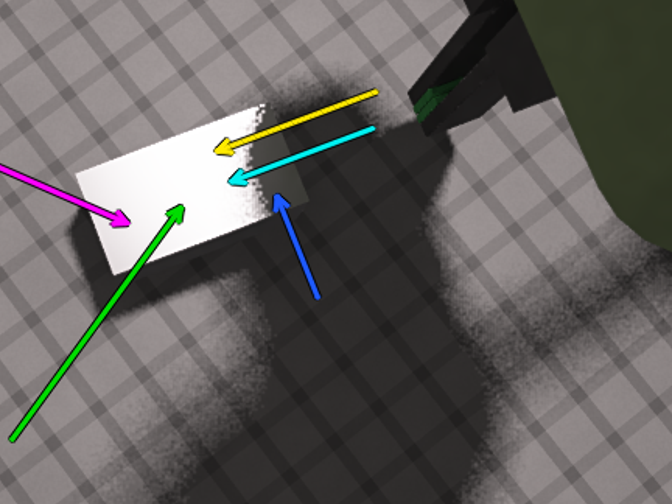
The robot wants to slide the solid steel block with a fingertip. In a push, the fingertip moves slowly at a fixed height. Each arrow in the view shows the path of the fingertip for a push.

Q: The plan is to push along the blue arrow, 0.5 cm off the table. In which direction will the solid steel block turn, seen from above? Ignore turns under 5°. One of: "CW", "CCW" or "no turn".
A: CCW
